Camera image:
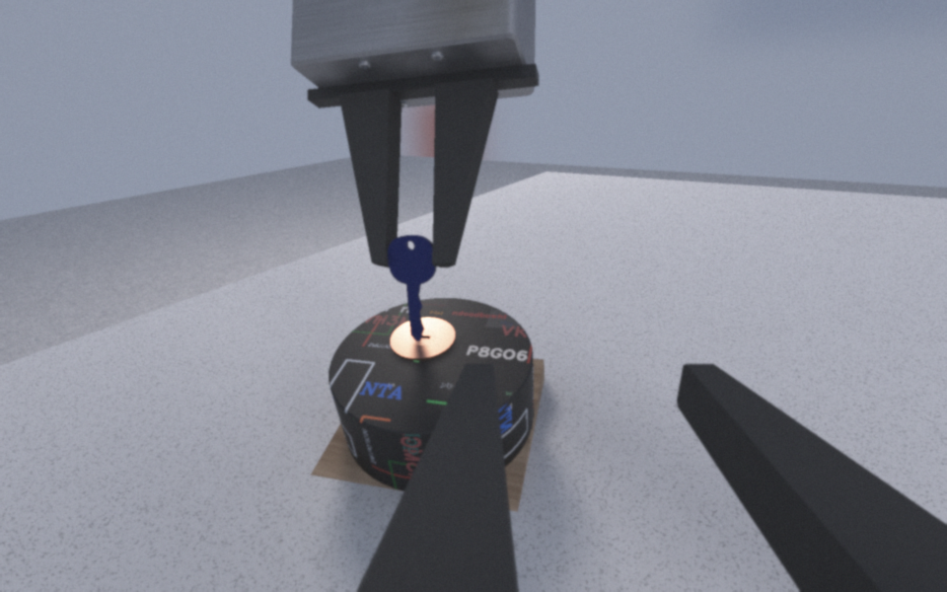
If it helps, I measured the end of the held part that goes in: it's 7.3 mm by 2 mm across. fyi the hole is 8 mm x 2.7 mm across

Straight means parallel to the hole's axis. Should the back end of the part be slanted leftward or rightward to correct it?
It should be slanted leftward.

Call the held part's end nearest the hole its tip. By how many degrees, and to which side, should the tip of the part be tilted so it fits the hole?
4° to the right

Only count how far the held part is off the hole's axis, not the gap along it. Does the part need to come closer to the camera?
No.

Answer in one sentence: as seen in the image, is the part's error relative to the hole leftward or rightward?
Its error is leftward.

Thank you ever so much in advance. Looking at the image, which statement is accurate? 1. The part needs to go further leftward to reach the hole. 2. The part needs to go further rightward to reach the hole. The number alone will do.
2

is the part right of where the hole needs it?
no

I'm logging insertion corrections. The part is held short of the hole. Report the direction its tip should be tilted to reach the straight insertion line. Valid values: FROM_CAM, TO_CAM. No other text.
FROM_CAM

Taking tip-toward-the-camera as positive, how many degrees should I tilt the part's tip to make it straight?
-19 degrees
